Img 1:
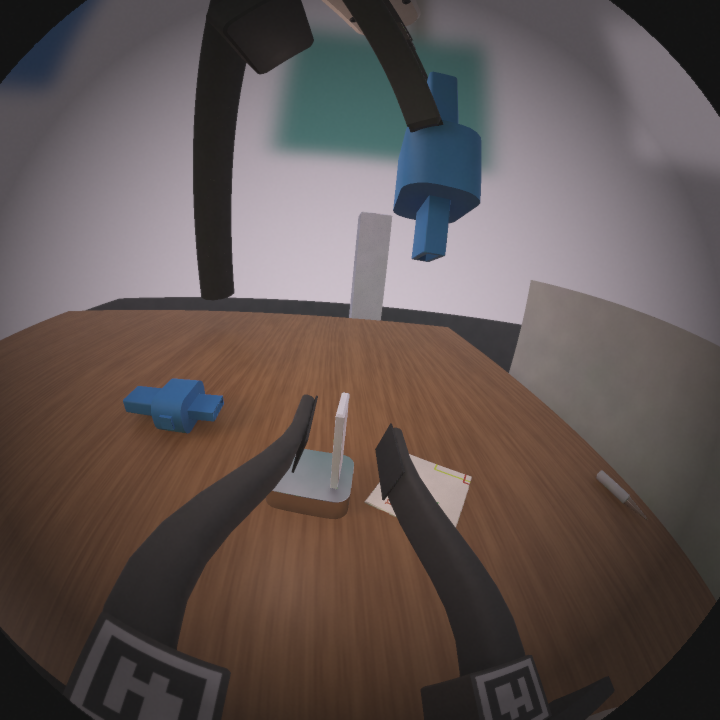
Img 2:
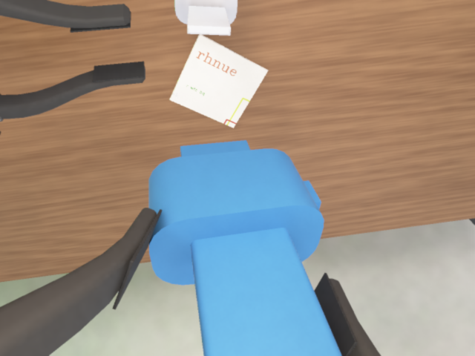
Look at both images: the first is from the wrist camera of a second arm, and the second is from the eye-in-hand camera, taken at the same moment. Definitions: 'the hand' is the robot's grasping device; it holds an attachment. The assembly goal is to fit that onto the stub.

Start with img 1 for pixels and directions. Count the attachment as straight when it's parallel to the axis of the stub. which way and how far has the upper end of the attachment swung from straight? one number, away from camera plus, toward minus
+6.5°

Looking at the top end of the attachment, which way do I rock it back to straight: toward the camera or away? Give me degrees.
Toward the camera, 6.5°

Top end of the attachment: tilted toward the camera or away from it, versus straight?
Away

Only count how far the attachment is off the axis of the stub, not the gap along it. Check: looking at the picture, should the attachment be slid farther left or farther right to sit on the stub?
Farther left

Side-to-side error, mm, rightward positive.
29.3 mm

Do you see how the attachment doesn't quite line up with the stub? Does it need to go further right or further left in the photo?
It needs to go further left.
